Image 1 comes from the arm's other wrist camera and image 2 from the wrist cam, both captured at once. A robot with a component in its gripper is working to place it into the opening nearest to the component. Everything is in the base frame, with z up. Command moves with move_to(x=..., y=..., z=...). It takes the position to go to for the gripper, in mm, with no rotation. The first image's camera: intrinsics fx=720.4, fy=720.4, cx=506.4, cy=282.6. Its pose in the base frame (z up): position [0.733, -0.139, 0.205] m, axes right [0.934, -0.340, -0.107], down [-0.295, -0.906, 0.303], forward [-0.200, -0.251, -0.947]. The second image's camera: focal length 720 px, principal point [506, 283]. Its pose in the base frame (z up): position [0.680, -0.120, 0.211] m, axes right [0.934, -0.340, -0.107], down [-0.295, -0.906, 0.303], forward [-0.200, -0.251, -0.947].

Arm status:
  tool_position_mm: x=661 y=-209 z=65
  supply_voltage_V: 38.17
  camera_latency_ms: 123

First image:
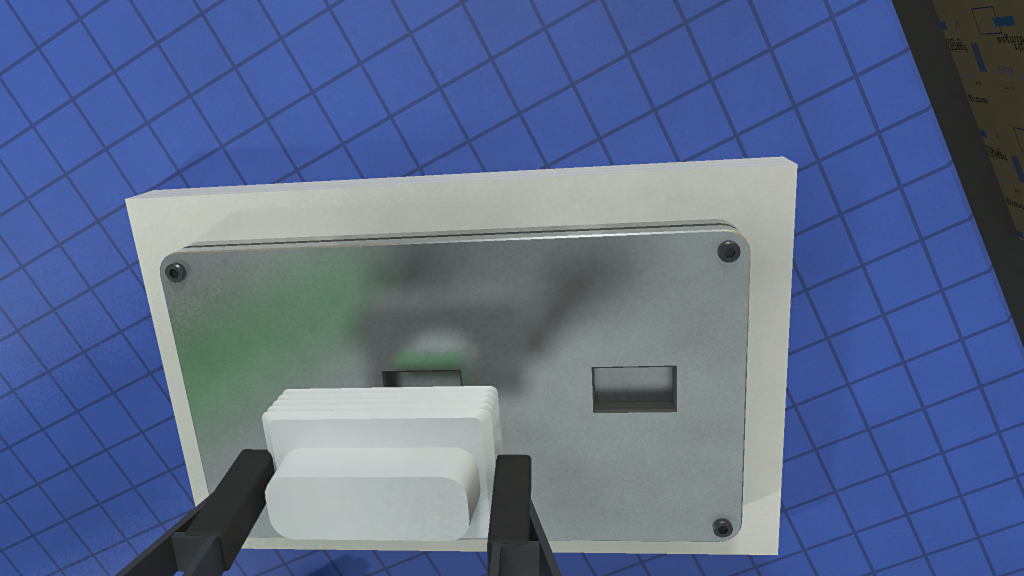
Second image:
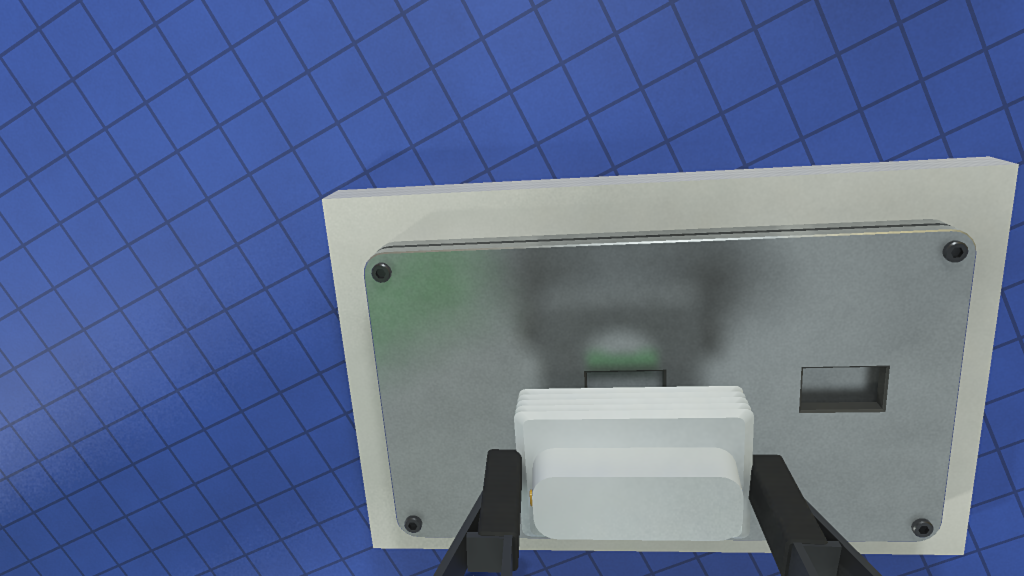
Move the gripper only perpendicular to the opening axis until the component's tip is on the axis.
move_to(x=661, y=-209, z=65)
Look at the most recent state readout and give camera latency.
123 ms
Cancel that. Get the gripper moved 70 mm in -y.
move_to(x=661, y=-279, z=65)
